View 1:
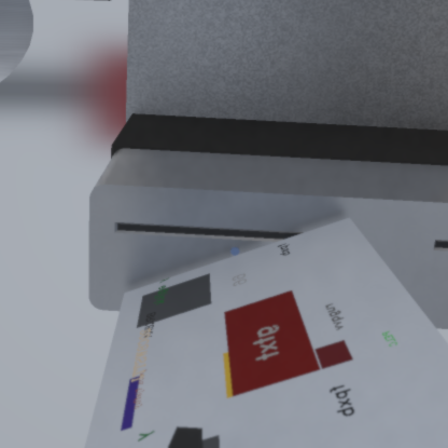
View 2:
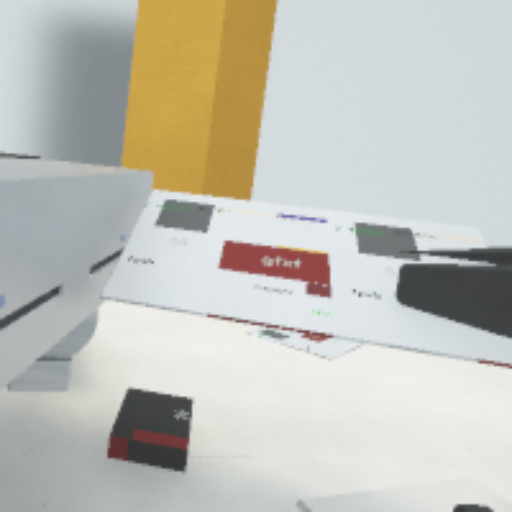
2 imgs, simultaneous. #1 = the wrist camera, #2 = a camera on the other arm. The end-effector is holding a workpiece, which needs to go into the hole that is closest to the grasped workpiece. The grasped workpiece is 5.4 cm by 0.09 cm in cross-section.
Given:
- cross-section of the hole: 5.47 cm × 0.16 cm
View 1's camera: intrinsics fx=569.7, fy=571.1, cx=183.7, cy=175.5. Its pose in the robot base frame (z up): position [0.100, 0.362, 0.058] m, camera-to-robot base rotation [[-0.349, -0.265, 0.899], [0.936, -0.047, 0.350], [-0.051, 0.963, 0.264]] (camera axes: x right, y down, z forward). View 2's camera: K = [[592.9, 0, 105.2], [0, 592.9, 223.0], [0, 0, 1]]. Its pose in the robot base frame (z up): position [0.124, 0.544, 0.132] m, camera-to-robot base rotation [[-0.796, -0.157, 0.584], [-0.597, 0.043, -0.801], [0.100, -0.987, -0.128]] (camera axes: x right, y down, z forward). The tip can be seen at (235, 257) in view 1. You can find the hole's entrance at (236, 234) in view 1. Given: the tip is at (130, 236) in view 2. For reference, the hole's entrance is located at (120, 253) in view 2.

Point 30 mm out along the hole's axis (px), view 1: (248, 295)
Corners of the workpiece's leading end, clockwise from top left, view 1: (130, 290), (343, 219), (344, 222), (131, 294)
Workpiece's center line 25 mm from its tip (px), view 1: (244, 311)
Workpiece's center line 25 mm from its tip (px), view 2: (228, 249)
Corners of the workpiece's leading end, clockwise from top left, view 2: (152, 191), (151, 194), (101, 295), (101, 292)
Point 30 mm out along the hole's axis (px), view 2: (238, 271)
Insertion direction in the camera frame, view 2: [-0.96, -0.13, 0.25]
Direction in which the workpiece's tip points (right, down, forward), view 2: [-0.96, -0.13, 0.25]
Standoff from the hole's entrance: 2 mm
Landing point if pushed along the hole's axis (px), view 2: (122, 235)
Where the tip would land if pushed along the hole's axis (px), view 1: (234, 254)
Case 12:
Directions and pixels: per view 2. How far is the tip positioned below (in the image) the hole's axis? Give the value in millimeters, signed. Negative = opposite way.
-5
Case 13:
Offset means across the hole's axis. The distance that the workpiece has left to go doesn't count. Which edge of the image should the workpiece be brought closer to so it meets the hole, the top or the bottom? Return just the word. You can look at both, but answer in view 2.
bottom
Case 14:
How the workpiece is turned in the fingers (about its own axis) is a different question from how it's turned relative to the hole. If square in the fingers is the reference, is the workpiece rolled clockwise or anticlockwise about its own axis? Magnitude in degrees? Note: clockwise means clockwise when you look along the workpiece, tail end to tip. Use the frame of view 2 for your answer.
23.3 degrees anticlockwise
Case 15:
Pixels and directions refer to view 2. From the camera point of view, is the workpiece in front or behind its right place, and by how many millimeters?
In front, 1 mm
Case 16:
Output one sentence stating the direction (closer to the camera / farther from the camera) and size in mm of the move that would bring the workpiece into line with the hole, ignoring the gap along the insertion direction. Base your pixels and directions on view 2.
Move it 1 mm farther from the camera.
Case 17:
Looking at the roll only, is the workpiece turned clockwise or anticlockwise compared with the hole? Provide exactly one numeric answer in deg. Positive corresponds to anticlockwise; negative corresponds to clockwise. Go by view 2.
23.3
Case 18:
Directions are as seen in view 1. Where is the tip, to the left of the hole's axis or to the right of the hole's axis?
Left
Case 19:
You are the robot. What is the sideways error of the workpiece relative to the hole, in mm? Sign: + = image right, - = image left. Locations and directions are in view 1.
-1 mm
